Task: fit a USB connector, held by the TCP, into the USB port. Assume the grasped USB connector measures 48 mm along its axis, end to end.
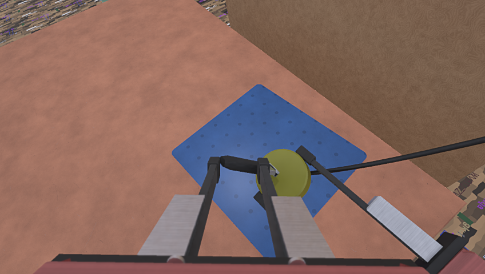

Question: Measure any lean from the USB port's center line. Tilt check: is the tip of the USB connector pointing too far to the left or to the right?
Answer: right

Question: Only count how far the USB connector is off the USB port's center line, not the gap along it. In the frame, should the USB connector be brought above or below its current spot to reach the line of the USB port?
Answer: Above

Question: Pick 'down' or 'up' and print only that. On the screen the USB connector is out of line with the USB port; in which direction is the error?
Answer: down

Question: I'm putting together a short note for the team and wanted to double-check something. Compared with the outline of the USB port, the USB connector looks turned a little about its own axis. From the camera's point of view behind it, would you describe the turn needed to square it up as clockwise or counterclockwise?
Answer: Clockwise

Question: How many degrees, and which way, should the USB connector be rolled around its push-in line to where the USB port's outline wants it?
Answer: 10° clockwise.

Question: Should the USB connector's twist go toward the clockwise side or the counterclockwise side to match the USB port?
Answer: clockwise
